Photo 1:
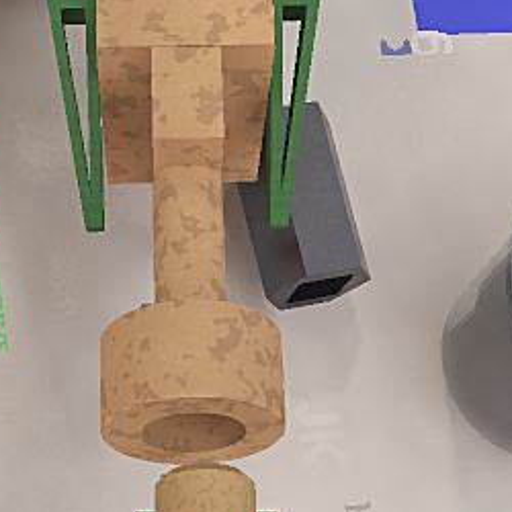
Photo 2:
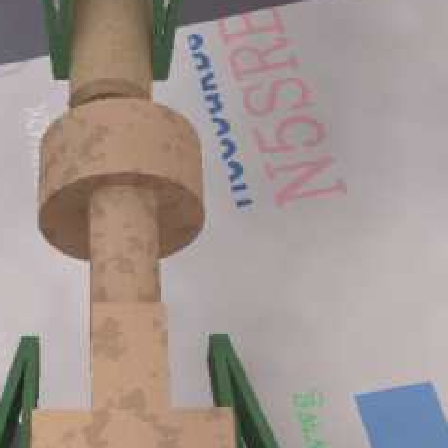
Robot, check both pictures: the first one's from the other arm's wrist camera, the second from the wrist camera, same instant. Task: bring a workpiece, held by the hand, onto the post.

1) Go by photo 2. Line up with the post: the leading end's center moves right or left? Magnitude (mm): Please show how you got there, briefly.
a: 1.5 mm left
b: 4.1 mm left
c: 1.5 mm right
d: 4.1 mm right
Leading end at [119, 150], post at [110, 113]
Gap along the axis ≈ 6.5 mm
Pushed straight on, it lands at [119, 116]
Its miss has a component of 9.2 px right
Scale that way ≈ 6.34 px/mm
Offset = 9.2 / 6.34 = 1.5 mm
Answer: a
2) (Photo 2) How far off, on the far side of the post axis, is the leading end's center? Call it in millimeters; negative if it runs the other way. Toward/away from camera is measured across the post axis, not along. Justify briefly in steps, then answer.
Photo 2: leading end at [119, 150], post at [110, 113]
Photo 1: leading end at [193, 433], post at [204, 477]
Let g be the gap along the axis, d the offset away from photo 2's camera, and s the offset to the right in photo 2
s ≈ 1.5 mm
In photo 2 it looks 5.5 mm out along the axis: 0.79 g + 0.61 d = 5.5
In photo 1 it looks 5.9 mm out along the axis: 0.93 g - 0.36 d + 0.02 s = 5.9
Solving: g = 6.5 mm, d = 0.6 mm
Answer: 0.6
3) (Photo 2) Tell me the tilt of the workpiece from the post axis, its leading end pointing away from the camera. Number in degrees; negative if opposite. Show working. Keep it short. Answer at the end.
If it were straight, the workpiece would be seen about 54° from end-on
It's seen about 52° from end-on
Its back end leans 54 - 52 = 2° toward the camera, so its leading end points away from the camera
Answer: 2
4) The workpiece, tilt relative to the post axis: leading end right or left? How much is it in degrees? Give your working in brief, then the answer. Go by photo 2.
Leading end at [119, 150]
30 mm back along its center line: [124, 321]
If it were straight, that would be at [119, 324]
The difference has a component of 4.5 px right
At about 7.03 px/mm, that's 4.5 / 7.03 = 0.6 mm
Its back end leans asin(0.6 / 30) = 1° that way, so its leading end points left
Answer: left, 1°
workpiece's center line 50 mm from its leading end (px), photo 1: [183, 118]
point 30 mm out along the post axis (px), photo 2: [109, 282]
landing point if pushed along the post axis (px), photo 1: [193, 478]
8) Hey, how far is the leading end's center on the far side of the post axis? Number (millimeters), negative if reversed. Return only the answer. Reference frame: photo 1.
0.5
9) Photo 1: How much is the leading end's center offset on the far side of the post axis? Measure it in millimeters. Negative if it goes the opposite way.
0.5
